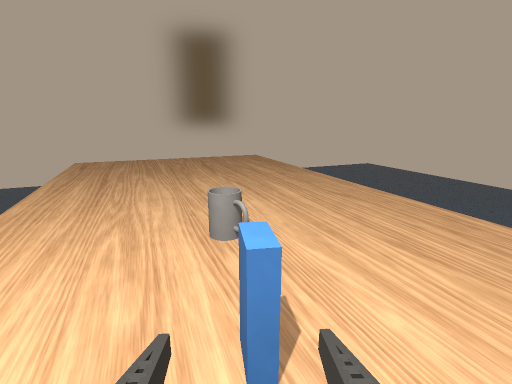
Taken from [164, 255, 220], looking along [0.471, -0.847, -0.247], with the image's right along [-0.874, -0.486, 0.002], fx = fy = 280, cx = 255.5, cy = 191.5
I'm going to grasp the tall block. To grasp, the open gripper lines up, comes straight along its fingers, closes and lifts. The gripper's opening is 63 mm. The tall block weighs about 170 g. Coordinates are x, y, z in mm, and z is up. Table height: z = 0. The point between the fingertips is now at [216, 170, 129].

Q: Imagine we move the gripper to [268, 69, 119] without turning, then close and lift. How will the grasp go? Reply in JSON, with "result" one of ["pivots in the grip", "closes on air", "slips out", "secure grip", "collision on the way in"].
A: {"result": "secure grip"}

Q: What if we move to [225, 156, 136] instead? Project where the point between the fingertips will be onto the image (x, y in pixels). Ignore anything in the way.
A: [243, 302]

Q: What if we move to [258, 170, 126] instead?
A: [173, 315]

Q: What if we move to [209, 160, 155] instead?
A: [273, 279]

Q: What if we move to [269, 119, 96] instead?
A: [218, 304]

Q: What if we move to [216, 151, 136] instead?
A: [265, 302]

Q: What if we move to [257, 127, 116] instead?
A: [225, 289]
